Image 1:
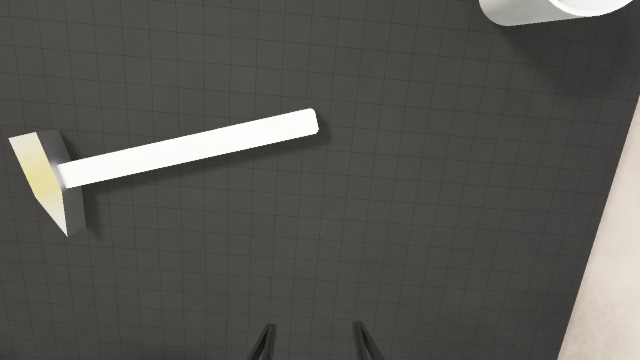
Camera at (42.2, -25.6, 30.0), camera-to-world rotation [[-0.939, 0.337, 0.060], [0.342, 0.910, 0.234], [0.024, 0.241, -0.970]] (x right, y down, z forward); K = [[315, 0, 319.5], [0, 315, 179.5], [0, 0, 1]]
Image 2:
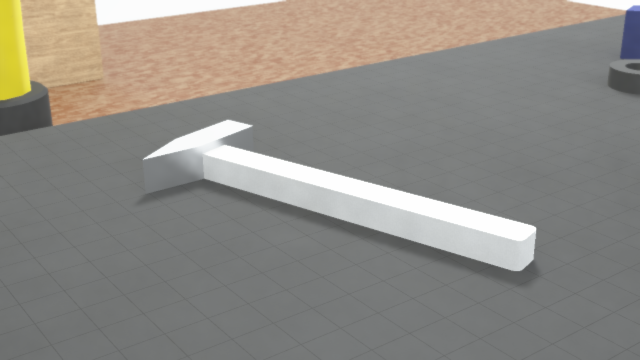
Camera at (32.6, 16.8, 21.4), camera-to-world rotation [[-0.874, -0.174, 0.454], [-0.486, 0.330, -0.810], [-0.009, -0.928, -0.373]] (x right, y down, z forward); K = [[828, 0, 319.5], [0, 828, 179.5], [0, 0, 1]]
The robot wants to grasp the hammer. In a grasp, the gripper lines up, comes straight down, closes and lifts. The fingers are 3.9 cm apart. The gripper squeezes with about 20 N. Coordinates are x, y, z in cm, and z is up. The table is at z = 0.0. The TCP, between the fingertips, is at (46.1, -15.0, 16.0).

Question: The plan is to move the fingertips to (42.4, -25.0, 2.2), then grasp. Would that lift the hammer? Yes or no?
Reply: No
